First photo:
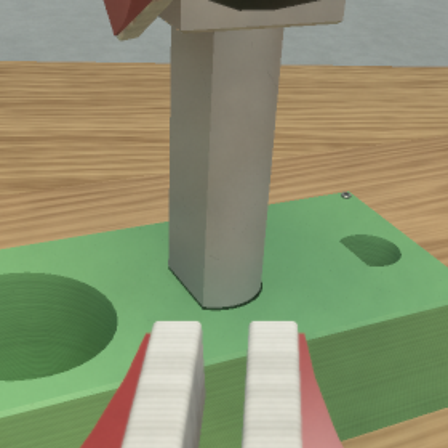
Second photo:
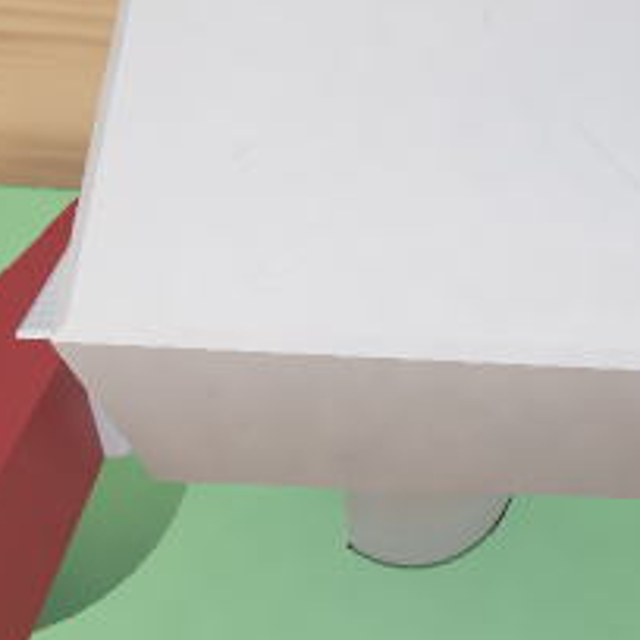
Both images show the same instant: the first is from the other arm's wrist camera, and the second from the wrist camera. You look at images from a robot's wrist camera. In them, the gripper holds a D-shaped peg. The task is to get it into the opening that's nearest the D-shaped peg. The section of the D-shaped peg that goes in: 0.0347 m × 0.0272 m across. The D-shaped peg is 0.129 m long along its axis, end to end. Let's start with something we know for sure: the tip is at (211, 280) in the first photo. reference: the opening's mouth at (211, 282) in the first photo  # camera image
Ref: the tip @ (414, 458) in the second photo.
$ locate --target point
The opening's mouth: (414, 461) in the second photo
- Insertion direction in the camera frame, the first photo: [-0.09, 0.79, 0.61]
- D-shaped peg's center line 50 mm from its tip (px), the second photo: (428, 368)
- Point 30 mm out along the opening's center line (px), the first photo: (215, 202)
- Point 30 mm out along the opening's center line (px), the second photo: (422, 414)
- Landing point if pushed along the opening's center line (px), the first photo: (211, 282)
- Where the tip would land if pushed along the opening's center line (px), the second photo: (414, 459)
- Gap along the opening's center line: 0.8 mm
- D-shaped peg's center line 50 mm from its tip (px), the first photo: (217, 140)
